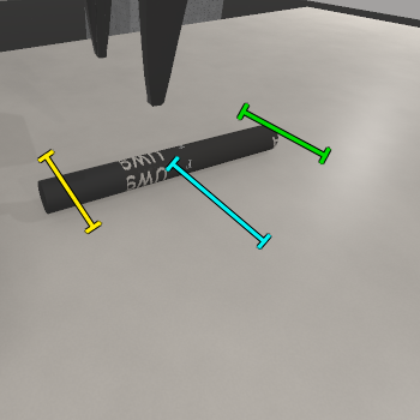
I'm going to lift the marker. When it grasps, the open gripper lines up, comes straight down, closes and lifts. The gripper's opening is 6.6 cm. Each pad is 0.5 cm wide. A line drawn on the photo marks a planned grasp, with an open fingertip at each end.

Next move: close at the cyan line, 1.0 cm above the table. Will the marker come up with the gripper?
No
